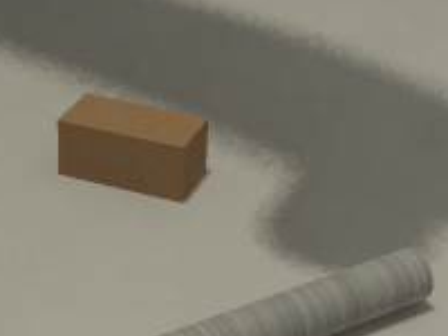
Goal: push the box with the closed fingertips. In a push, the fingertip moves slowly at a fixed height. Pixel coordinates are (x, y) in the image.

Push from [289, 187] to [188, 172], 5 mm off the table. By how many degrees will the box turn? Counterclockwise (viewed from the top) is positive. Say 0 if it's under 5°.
0
